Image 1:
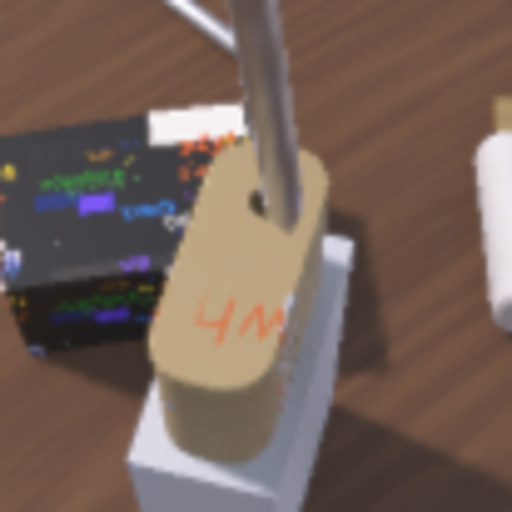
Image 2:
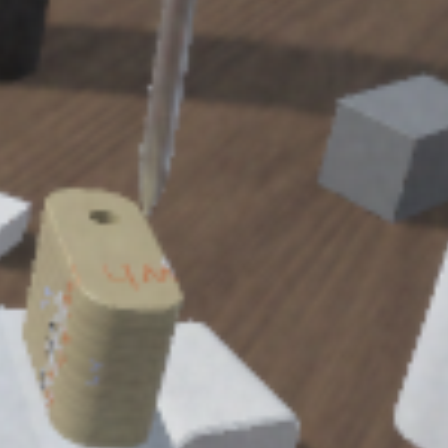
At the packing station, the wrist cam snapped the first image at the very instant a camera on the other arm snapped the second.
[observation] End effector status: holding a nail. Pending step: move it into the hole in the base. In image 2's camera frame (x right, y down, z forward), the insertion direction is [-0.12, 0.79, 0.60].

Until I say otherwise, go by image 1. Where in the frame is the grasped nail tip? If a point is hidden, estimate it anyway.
(288, 234)
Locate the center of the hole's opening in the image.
(267, 201)
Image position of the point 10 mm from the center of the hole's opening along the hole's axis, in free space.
(268, 163)
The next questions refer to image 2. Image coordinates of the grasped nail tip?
(146, 216)
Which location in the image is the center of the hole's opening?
(104, 217)
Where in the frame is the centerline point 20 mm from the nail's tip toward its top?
(162, 118)
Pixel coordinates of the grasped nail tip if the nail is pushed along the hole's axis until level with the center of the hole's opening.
(141, 239)
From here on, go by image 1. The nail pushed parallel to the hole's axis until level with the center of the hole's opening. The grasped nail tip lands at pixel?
(288, 251)
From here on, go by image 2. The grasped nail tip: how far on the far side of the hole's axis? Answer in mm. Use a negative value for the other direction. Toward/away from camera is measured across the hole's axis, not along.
-5.7
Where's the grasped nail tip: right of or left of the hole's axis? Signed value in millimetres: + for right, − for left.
7.4
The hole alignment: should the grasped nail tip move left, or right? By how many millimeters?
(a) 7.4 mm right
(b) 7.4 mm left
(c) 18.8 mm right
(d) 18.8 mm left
b
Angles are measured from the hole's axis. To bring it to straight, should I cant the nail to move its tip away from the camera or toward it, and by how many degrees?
Tip toward the camera, 6°
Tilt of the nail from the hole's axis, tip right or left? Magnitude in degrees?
3° right
